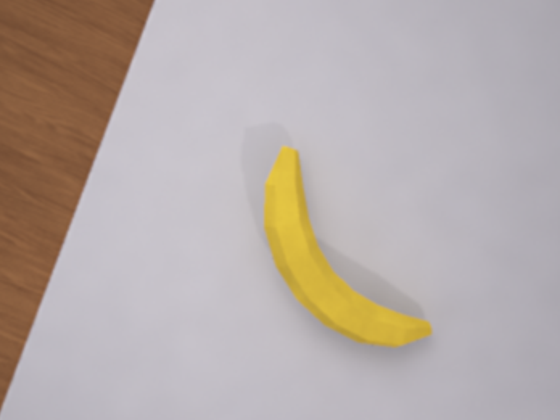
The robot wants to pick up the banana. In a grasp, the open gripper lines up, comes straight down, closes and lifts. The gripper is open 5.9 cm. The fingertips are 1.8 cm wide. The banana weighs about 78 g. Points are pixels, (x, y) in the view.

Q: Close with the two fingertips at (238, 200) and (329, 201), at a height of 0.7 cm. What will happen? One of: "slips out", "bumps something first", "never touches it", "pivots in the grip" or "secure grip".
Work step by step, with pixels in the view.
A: Way in: clear.
The fingers overlap it by 1.8 cm from their tips.
Width at the pads: 2.7 cm
Once gripped, the pads press on it about 5° from head-on.
Weight: about 78 g
Center of mass: (326, 275), 5.6 cm horizontally from the middle of where it's gripped
The pads can hold that.
Answer: secure grip
